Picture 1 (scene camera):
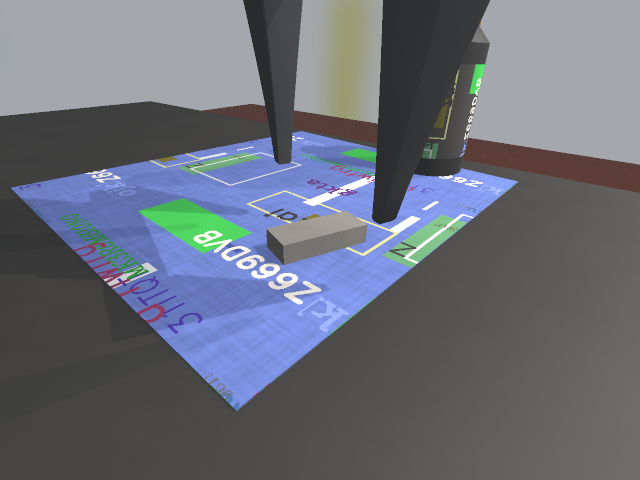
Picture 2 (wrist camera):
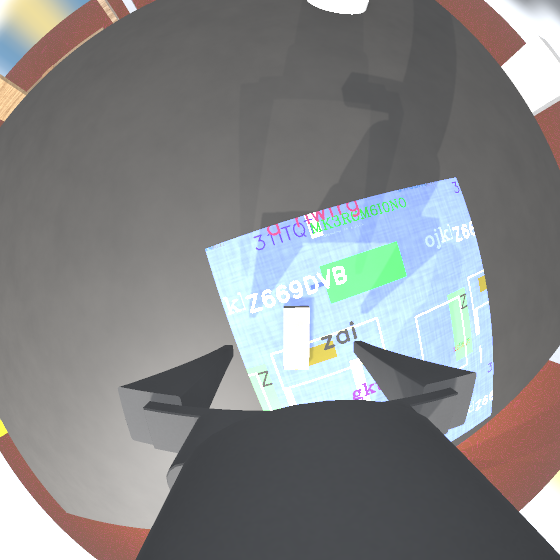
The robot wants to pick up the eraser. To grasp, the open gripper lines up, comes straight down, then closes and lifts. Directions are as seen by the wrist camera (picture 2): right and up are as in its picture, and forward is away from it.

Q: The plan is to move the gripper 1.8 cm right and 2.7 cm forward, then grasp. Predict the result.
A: It's held firmly, and lifts cleanly.
